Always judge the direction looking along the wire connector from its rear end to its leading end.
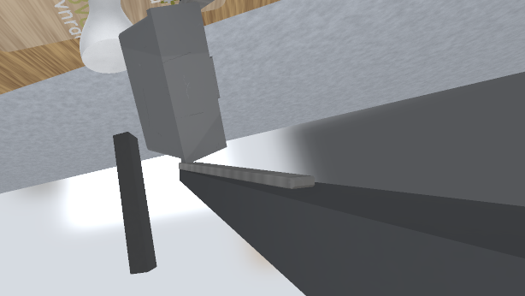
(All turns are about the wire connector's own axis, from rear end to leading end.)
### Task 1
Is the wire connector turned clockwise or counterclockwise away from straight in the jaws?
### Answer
Counterclockwise

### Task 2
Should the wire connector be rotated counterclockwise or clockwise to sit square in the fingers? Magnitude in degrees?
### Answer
18° clockwise
